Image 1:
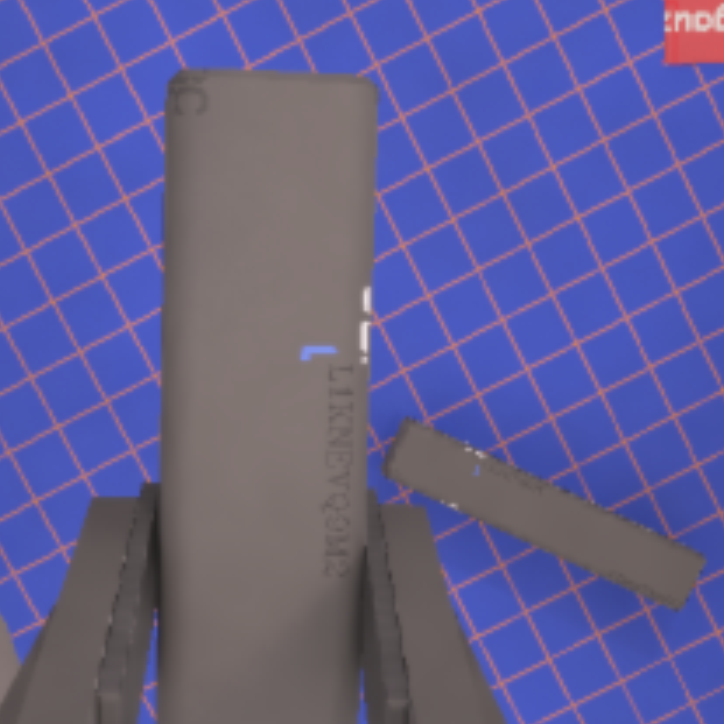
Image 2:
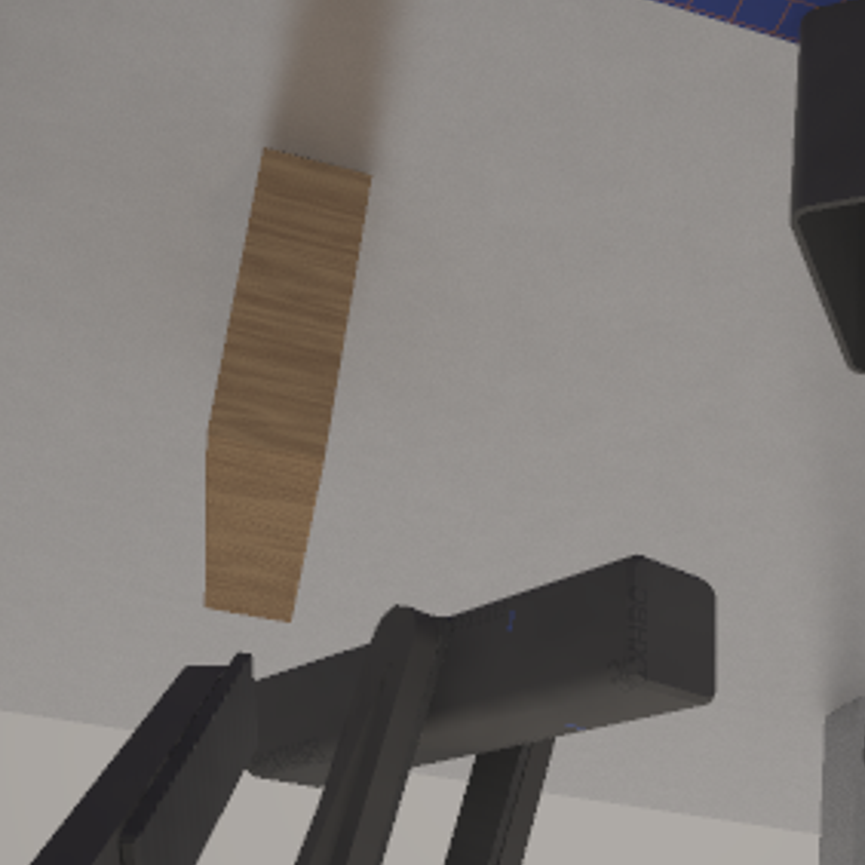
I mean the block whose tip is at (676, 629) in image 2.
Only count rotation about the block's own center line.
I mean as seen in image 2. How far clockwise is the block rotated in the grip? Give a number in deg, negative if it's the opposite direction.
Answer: -4.6
